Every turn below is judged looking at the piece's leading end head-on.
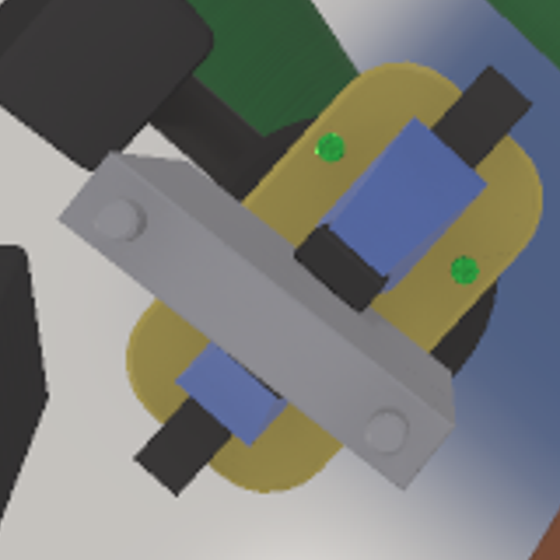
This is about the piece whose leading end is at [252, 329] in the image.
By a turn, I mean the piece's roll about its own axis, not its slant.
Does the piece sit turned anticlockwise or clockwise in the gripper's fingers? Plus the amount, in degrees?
4° anticlockwise
